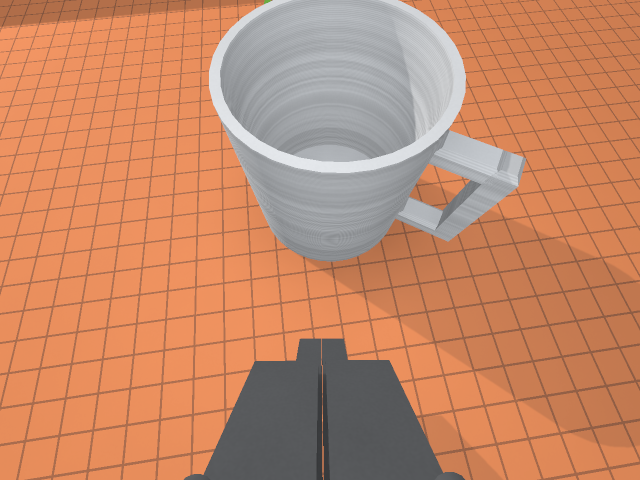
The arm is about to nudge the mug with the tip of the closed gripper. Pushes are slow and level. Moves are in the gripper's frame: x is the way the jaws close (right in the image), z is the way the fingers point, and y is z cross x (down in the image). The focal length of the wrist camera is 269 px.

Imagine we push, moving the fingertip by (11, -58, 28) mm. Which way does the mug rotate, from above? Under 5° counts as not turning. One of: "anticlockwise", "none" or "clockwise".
none

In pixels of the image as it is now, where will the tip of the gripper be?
(342, 205)

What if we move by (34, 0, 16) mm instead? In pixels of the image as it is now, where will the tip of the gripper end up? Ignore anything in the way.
(397, 333)

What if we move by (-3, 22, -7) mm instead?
(313, 418)

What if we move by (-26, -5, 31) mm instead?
(269, 311)

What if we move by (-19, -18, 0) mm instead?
(271, 308)

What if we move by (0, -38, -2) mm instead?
(320, 258)
